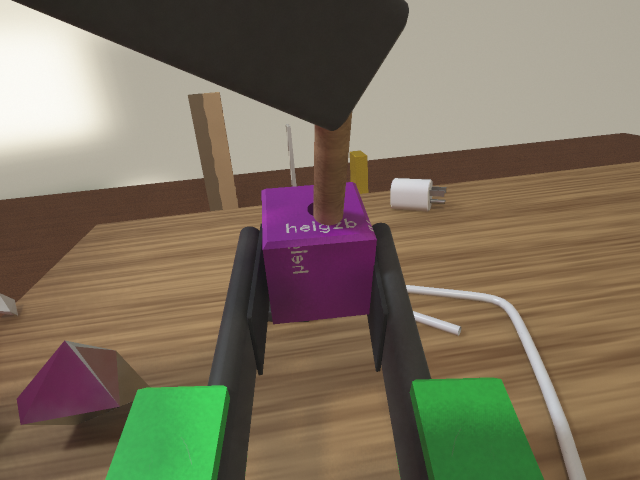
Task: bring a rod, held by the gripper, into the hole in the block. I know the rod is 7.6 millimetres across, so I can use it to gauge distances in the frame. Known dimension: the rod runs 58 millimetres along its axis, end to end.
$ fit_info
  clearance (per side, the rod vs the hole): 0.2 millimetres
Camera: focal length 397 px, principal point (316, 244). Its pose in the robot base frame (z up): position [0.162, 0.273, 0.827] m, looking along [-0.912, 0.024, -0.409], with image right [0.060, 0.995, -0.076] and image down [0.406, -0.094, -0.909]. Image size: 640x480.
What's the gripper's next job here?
Tilt the rod's tail end 2° to the left and 9° away from the viewer, pivoting on its tip. Shift the rod 2 mm to the left and 4 mm away from the viewer. Then guide it straight in.
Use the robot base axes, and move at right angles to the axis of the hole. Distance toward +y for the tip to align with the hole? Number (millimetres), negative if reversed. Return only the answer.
-1
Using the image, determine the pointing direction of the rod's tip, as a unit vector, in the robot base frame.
[-0.41, -0.06, -0.91]
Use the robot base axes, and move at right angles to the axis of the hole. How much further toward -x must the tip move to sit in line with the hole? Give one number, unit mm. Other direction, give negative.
4
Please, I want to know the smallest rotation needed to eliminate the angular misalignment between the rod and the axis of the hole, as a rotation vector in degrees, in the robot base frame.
[1, -9, 0]
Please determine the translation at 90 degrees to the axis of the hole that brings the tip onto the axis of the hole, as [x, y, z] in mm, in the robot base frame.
[-3.8, -1.2, 1.1]
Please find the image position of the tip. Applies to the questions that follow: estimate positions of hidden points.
(328, 214)
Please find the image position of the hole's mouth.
(322, 208)
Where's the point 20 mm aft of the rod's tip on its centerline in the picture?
(331, 148)
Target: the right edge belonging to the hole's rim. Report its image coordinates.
(337, 208)
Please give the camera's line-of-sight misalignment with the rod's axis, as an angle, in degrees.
46°
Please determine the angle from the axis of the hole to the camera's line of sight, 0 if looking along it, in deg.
56°
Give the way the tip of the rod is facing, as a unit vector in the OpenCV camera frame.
[-0.01, 0.67, 0.74]
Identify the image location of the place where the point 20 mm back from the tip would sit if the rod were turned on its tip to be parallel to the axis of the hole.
(328, 141)
